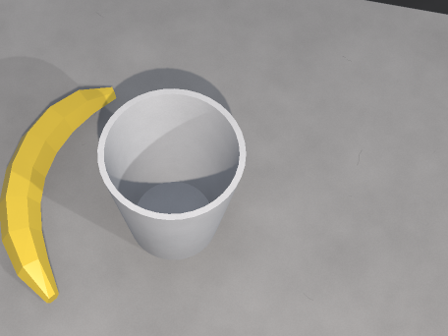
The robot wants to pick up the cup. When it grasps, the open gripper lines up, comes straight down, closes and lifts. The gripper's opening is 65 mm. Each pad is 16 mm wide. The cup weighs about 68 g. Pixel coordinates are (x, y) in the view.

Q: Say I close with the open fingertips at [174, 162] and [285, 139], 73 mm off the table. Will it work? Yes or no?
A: Yes
